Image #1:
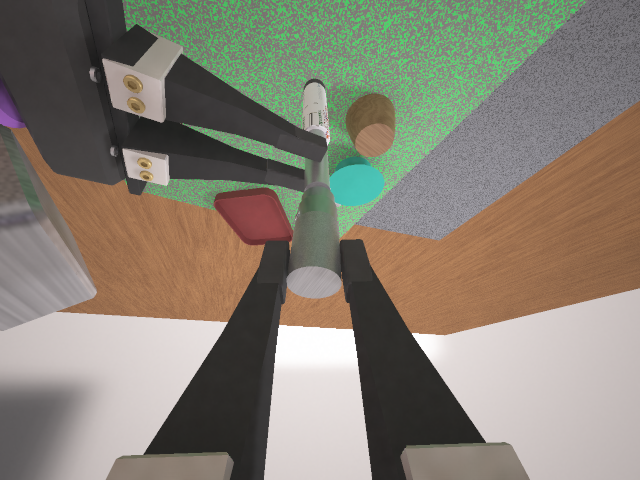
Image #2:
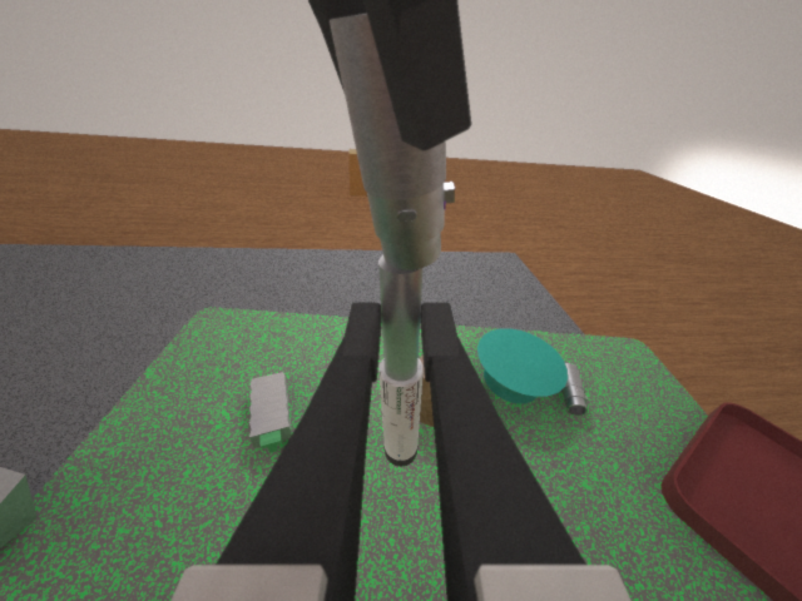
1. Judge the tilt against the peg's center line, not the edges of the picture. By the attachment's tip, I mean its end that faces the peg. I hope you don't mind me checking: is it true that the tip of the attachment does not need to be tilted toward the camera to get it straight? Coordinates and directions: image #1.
No
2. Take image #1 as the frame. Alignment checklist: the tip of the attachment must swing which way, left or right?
left
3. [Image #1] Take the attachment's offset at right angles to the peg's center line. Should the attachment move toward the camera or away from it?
toward
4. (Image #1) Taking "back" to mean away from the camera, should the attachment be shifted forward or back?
forward
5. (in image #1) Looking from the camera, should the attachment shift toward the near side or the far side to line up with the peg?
Near side
